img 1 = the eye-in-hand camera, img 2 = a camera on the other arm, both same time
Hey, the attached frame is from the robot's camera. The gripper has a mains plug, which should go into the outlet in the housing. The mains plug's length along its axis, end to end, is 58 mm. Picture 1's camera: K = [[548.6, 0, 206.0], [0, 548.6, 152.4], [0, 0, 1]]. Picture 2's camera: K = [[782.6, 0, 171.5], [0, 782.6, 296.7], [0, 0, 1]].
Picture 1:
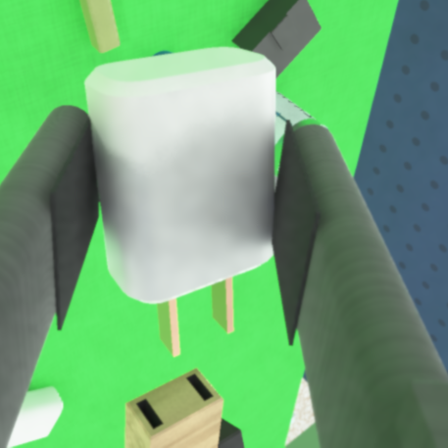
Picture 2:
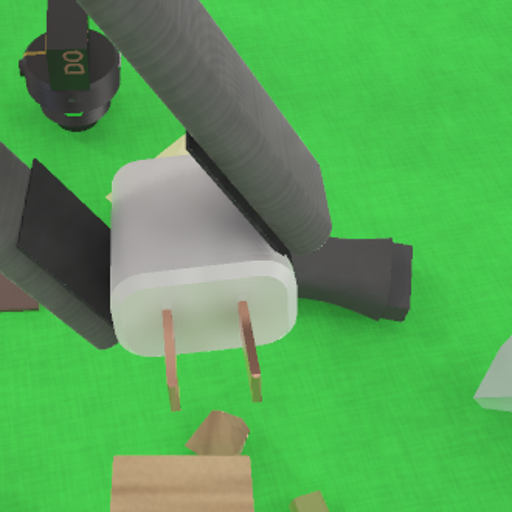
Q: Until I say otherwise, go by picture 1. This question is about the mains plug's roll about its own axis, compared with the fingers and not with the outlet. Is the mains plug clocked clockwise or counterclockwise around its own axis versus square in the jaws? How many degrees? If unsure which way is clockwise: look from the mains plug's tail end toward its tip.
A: 30 deg counterclockwise

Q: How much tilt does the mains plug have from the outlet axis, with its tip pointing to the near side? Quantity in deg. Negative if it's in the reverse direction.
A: 4

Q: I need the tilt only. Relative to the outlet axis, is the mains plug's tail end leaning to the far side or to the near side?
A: Far side

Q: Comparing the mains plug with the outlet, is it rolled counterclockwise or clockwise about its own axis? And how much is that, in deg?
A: 6 deg clockwise

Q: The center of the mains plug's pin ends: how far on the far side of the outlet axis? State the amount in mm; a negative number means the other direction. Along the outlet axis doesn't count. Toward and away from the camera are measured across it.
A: 4.3

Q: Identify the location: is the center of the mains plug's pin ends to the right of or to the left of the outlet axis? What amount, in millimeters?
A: 3.5 mm right

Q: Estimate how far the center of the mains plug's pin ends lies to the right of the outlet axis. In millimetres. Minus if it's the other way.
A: 3.5

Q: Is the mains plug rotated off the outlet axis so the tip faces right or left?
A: Right

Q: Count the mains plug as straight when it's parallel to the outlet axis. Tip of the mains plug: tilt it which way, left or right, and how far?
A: 7° to the left
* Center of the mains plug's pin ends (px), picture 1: (197, 336)
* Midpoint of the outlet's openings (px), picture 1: (175, 399)
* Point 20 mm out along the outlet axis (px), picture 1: (180, 329)
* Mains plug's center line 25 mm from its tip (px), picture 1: (191, 232)
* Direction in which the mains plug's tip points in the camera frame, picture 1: [0.04, 0.93, 0.37]
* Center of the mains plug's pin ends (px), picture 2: (215, 394)
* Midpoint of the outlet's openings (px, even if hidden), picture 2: (181, 473)
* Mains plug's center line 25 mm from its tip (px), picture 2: (202, 290)
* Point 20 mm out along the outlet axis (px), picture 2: (180, 360)
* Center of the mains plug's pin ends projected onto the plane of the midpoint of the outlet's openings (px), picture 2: (219, 478)
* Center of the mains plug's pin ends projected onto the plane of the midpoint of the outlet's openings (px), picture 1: (192, 384)

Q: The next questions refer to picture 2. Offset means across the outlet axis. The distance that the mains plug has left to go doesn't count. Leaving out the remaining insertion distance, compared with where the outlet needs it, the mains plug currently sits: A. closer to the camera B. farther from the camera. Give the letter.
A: B

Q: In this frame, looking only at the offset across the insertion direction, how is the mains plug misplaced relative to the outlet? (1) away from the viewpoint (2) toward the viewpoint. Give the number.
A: 1
